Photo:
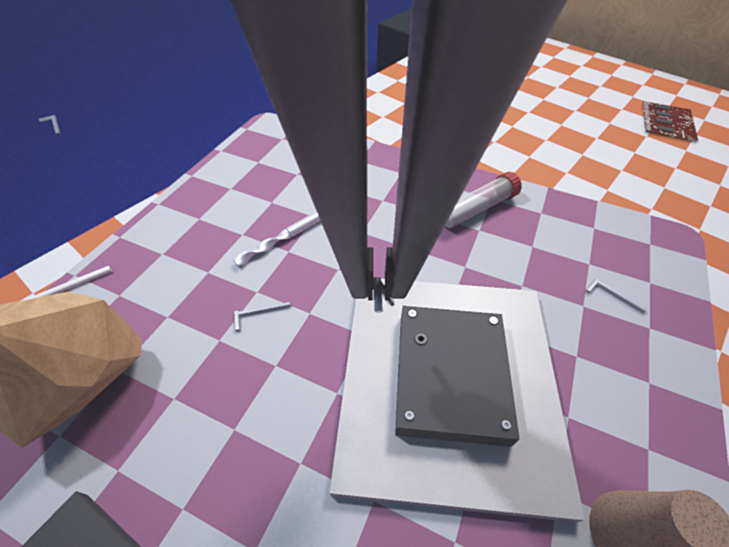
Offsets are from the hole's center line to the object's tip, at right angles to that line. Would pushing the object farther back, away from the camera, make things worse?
No
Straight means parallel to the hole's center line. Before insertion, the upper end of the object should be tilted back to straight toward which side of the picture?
Right
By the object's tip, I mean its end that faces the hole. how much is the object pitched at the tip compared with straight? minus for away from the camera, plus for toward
-23°
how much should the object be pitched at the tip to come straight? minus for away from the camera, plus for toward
+23°
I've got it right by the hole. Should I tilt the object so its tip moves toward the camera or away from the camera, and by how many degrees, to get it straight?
Tip toward the camera, 23°
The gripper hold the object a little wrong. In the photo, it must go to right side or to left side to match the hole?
Right side
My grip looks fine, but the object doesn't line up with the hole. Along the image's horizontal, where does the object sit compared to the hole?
To the left of it.
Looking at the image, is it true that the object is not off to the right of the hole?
Yes
